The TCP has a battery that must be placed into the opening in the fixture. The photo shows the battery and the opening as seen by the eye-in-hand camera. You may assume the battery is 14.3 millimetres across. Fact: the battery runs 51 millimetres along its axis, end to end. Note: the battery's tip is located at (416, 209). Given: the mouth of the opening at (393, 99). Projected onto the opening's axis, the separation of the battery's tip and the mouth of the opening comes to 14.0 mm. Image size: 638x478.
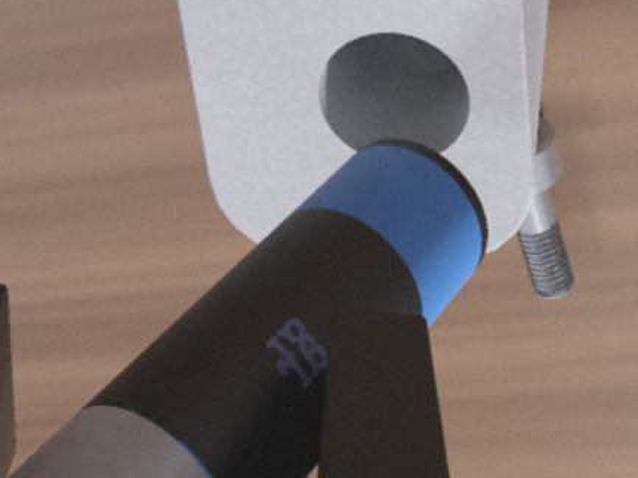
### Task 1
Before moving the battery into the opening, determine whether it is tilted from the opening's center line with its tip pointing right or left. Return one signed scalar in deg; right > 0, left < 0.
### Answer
21

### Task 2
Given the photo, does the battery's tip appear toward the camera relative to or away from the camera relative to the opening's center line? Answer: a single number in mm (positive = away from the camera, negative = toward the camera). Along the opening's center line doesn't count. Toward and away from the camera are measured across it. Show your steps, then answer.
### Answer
Tip at (416, 209), opening at (393, 99)
Gap along the axis ≈ 14.0 mm
Pushed straight in, it lands at (434, 121)
Its miss has a component of 11.3 px away from the camera
Scale that way ≈ 8.73 px/mm
Offset = 11.3 / 8.73 = 1.3 mm
Final answer: 1.3
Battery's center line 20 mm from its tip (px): (288, 346)
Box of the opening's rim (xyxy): [318, 32, 469, 162]
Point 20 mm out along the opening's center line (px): (358, 228)
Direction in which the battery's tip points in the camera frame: [0.50, -0.36, 0.79]
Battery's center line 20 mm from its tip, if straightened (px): (381, 374)
